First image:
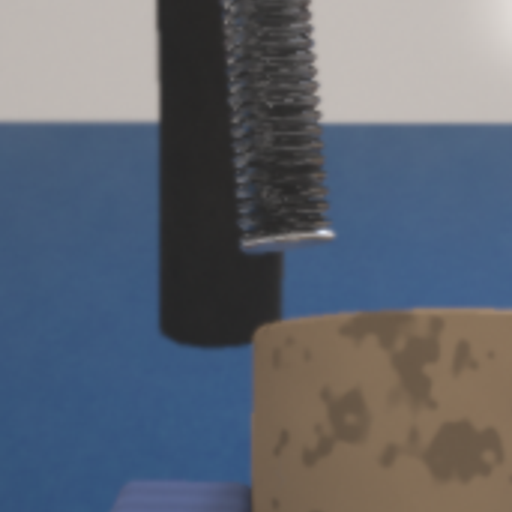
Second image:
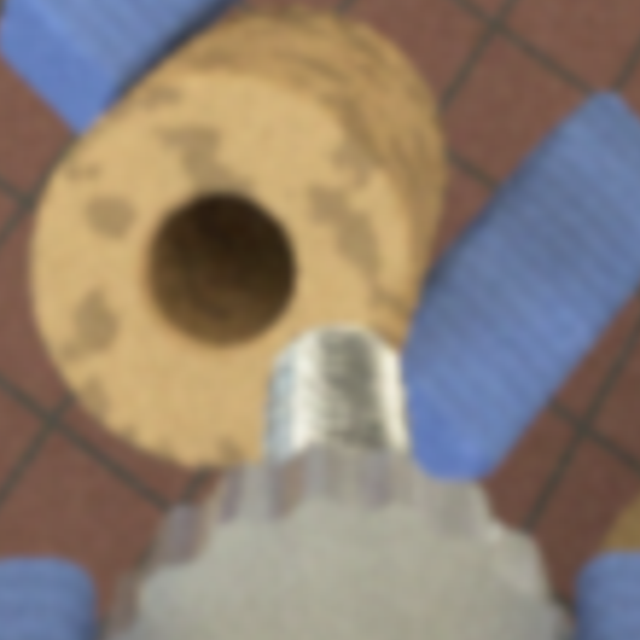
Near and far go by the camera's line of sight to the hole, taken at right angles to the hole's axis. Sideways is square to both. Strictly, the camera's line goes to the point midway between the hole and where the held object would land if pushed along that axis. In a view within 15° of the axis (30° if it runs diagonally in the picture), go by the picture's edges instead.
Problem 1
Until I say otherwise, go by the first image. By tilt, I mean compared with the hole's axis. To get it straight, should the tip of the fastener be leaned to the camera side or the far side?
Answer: Lean it 4° to the camera side.
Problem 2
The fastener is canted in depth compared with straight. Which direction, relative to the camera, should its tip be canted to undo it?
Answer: Toward the camera
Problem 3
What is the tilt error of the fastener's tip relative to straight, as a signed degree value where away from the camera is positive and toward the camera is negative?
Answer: +4°
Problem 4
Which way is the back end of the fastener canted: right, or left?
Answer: It's canted left.
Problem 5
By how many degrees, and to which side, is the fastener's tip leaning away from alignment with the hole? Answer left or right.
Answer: 5 degrees, right
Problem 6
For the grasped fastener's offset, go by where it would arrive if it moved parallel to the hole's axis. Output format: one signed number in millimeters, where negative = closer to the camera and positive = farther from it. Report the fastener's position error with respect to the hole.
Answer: -1.4
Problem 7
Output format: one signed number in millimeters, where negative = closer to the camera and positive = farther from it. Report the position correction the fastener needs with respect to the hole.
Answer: 1.4
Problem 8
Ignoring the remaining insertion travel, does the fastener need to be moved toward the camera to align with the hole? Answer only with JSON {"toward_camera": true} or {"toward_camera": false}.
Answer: {"toward_camera": false}
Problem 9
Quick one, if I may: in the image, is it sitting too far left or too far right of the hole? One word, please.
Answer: left
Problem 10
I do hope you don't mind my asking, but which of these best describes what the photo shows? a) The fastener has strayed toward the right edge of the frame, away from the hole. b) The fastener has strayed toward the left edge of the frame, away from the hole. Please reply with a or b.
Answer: b
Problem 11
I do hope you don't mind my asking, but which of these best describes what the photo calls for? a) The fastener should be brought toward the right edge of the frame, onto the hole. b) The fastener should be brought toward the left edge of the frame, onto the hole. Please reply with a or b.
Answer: a
